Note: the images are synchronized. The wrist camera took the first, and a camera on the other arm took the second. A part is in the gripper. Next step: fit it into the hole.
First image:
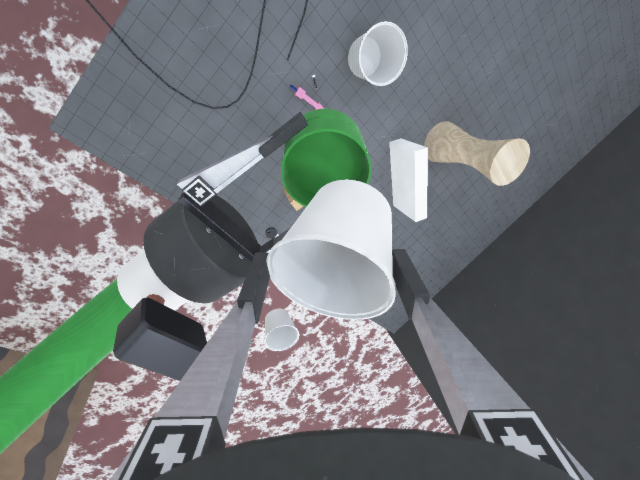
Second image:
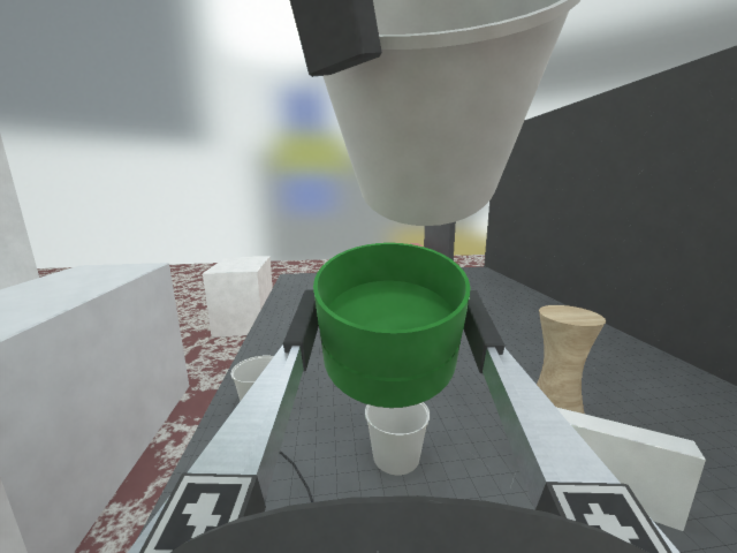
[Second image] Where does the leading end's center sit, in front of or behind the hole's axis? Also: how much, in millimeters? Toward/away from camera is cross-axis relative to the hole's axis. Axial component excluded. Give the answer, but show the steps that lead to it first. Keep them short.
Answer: The second image: leading end at (426, 179), hole at (390, 279)
The first image: leading end at (351, 213), hole at (326, 174)
Let g be the gap along the axis, d the offset away from the second image's camera, and s the offset to the right in the second image
s ≈ 11.4 mm
In the second image it looks 35.8 mm out along the axis: 0.82 g + 0.57 d - 0.03 s = 35.8
In the first image it looks 12.8 mm across the axis (right is positive): 0.92 d + 0.4 s = 12.8
Solving: g = 37.8 mm, d = 9.0 mm
Final answer: Behind, 9.0 mm
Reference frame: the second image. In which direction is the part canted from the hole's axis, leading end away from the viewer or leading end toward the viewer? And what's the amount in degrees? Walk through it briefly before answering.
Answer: If it were straight, the part would be seen about 73° from end-on
It's seen about 54° from end-on
Its back end leans 73 - 54 = 19° toward the viewer, so its leading end points away from the viewer
Final answer: Away, 19 deg
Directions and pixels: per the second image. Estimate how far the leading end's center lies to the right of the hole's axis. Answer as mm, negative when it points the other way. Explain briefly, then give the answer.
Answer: Leading end at (426, 179), hole at (390, 279)
Gap along the axis ≈ 37.7 mm
Pushed straight in, it lands at (419, 268)
Its miss has a component of 27.9 px to the right
Scale that way ≈ 2.45 px/mm
Offset = 27.9 / 2.45 = 11.4 mm
Final answer: 11.4
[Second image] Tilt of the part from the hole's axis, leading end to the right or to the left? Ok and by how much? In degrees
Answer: Right, 3 deg
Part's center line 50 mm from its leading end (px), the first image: (329, 279)
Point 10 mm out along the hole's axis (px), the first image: (326, 181)
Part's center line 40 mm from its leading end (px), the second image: (430, 49)
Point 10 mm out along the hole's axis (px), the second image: (391, 257)
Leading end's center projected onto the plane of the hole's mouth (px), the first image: (345, 181)
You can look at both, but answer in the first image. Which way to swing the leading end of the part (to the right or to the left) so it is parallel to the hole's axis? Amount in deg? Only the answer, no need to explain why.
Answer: Left, 19 deg
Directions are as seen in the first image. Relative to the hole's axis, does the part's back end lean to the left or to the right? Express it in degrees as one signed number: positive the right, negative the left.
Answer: -19
